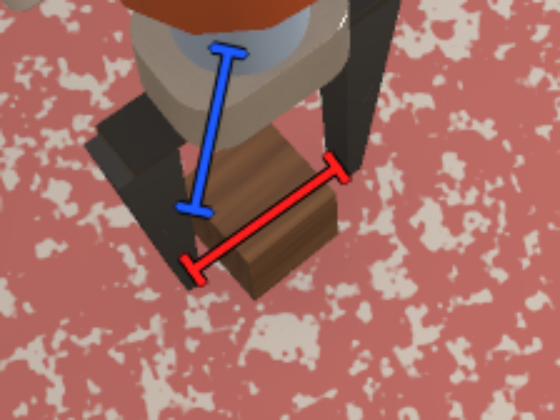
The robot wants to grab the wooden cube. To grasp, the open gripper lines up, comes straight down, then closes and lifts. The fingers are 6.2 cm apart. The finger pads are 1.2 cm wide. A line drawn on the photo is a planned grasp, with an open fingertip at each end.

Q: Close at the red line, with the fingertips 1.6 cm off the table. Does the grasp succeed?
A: Yes.
